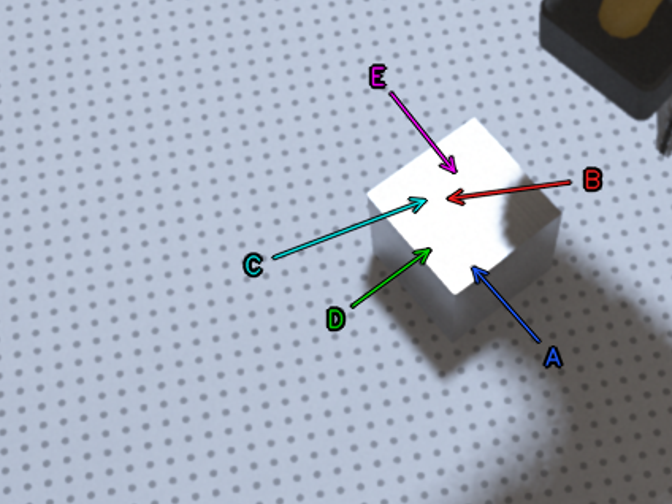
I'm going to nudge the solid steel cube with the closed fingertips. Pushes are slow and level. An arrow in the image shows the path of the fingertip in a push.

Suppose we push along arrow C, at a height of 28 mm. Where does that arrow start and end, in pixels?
From (274, 257) to (424, 200)

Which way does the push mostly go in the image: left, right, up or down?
right

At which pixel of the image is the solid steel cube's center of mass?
(463, 233)

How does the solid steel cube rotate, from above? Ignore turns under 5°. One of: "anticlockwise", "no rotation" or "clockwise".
clockwise
